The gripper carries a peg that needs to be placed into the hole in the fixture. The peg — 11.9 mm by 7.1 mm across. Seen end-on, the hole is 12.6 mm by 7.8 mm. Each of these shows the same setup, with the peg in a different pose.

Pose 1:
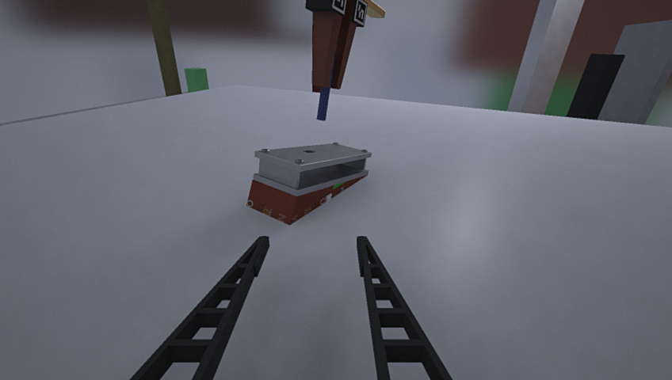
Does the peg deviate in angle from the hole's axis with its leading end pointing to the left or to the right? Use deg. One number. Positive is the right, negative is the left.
-1

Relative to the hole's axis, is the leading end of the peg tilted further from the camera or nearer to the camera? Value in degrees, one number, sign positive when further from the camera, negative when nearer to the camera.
+1

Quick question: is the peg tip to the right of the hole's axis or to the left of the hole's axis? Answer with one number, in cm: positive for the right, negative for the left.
+0.6
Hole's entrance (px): [309, 151]
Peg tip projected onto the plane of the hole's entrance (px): [317, 152]

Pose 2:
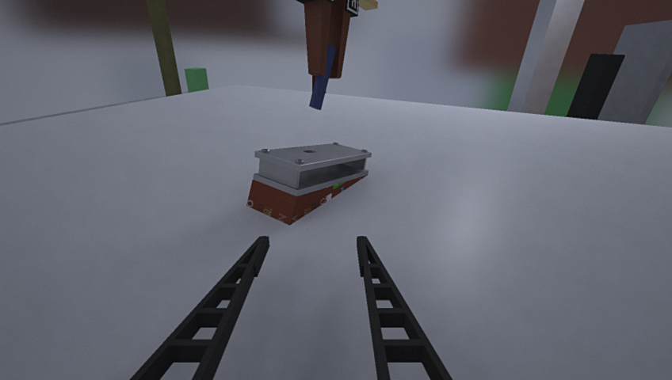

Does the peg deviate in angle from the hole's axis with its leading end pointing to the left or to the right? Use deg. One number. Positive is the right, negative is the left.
-7

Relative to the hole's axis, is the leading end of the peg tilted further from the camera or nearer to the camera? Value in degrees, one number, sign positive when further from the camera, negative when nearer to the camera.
-10

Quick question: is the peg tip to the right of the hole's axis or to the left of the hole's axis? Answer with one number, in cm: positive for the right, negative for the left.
0.0
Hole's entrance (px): [309, 151]
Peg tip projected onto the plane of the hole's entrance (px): [309, 151]

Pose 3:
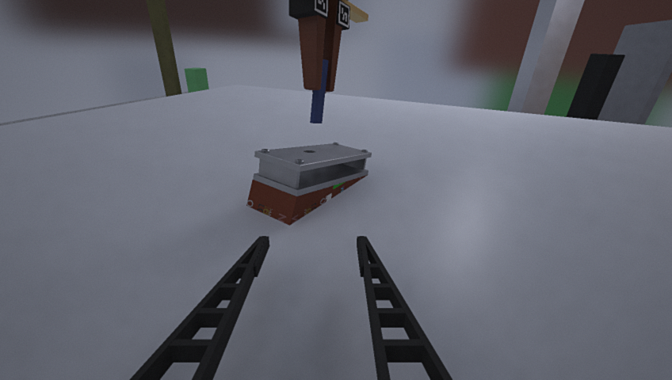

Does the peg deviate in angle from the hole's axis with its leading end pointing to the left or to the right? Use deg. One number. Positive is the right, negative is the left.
+1

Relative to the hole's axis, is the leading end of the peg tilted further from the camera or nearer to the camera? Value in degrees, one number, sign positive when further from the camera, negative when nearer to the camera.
+2

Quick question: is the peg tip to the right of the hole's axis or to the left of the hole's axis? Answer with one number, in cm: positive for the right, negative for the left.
+0.2
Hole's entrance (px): [309, 151]
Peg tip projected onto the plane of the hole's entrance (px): [312, 151]

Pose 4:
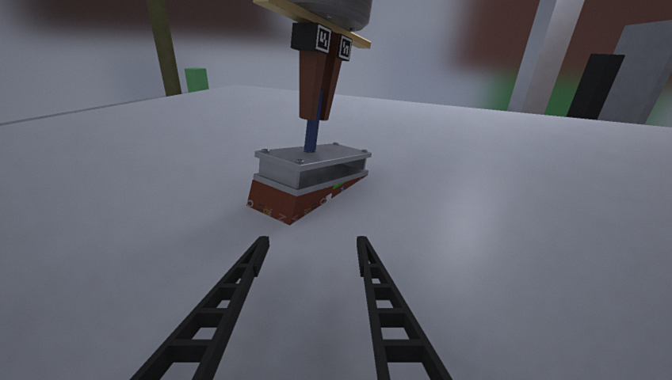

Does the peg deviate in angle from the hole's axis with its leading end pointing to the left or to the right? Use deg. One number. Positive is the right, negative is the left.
0

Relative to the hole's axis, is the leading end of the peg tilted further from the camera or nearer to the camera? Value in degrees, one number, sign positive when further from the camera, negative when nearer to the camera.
0

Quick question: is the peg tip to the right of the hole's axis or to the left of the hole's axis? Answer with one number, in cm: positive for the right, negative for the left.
0.0
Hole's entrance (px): [309, 151]
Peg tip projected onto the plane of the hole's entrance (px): [309, 151]

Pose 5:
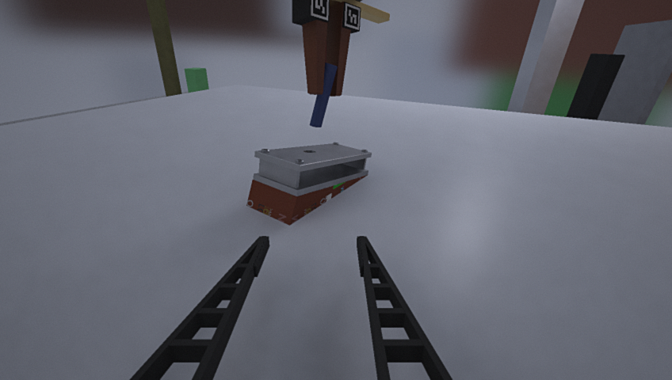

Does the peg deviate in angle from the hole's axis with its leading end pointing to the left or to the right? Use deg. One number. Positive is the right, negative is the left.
-7

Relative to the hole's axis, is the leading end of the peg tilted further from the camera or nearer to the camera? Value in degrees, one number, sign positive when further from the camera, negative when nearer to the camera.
+3

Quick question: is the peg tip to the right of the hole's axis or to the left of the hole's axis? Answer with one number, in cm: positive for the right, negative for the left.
+0.2
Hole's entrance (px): [309, 151]
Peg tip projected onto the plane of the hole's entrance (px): [312, 152]

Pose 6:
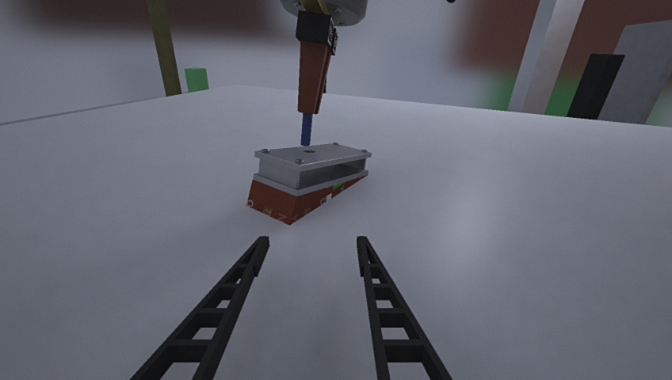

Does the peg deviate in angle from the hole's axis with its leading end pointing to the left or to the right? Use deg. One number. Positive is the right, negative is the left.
+2

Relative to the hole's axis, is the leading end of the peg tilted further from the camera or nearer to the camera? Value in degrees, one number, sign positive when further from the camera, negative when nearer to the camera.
+3

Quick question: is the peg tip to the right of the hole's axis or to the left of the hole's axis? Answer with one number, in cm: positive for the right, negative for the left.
-0.4
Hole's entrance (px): [309, 151]
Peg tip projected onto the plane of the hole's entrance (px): [304, 151]

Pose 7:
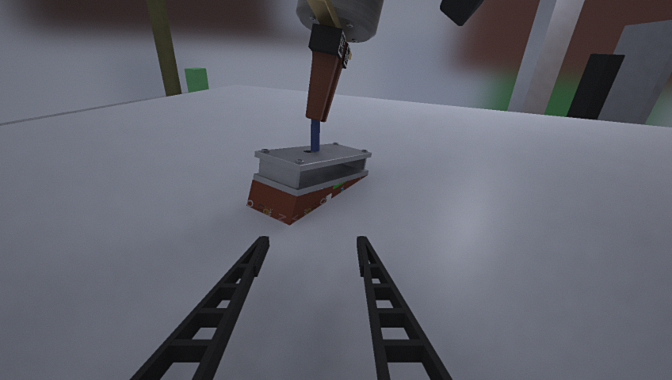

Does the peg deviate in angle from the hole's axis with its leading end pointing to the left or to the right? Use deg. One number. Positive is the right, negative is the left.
+6

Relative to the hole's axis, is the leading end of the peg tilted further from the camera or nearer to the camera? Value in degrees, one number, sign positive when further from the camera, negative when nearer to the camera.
-4

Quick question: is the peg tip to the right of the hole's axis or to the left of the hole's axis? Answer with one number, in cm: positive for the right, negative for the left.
+0.5
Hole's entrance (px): [309, 151]
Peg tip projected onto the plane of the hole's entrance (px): [315, 151]

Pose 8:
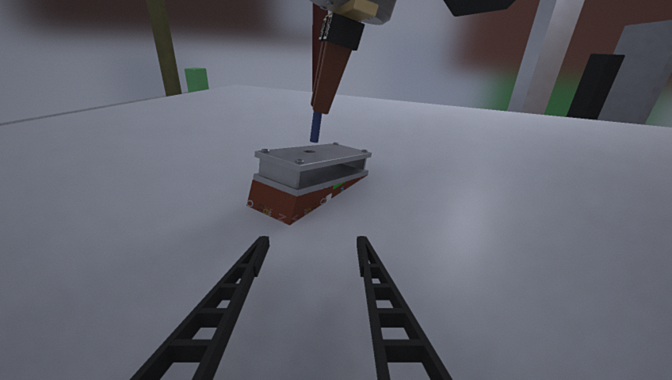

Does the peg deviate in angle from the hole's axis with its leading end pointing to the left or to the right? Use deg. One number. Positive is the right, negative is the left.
-1

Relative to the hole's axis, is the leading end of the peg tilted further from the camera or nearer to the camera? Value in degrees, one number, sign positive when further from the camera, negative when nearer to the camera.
+2

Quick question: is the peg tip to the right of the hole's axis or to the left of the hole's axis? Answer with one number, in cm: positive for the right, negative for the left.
+0.3
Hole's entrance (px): [309, 151]
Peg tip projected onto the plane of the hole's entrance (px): [312, 152]
